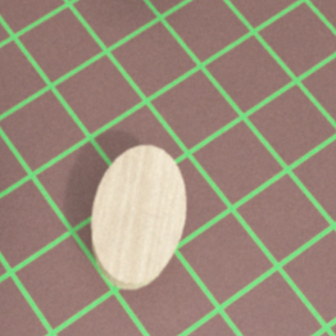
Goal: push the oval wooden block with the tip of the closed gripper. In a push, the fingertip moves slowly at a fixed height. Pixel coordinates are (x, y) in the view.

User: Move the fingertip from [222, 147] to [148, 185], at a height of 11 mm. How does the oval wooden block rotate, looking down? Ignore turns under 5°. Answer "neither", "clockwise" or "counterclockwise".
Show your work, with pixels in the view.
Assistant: In the view, it goes mostly left.
The center of mass is at [137, 217].
The push's line passes above the center of mass.
Pushing left, above the center of mass, turns it counterclockwise.
Answer: counterclockwise
